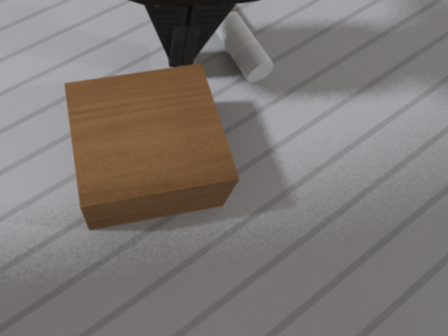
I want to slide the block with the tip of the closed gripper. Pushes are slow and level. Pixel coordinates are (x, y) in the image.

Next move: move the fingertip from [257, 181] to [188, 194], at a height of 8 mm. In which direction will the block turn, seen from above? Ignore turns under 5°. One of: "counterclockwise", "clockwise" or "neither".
clockwise
